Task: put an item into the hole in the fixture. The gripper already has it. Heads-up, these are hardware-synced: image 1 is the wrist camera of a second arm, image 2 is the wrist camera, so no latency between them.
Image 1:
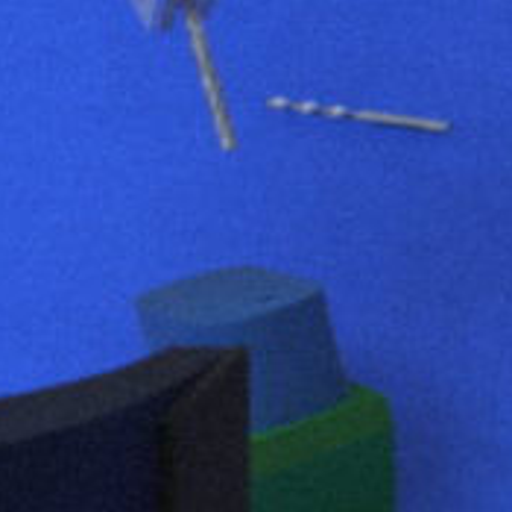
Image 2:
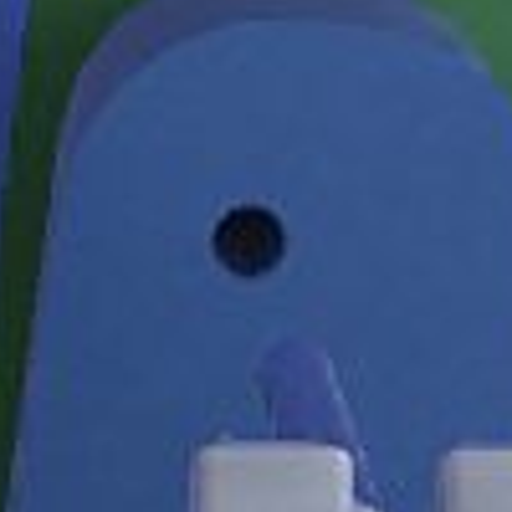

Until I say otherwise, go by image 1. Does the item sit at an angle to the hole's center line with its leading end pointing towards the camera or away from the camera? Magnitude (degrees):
1 degree towards
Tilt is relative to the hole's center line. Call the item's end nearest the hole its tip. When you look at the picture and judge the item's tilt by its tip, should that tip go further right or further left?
The tip should go further left.
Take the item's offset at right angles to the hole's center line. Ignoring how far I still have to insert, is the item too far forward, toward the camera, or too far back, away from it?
It's too far forward.
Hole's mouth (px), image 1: [268, 297]
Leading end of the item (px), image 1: [230, 150]
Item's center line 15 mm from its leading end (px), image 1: [207, 73]
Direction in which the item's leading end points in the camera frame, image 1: [0.26, 0.95, 0.17]
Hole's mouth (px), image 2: [248, 242]
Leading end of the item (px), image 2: [295, 372]
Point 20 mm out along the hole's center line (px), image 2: [272, 337]
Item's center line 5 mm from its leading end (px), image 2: [305, 406]
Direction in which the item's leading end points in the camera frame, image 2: [0.00, -0.35, 0.94]
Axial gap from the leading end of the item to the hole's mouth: 29 mm
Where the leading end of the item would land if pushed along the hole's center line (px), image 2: [256, 227]
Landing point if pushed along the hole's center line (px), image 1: [268, 298]
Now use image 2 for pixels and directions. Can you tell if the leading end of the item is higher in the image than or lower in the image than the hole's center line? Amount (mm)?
1 mm higher
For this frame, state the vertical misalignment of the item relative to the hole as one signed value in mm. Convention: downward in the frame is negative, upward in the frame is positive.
+1 mm
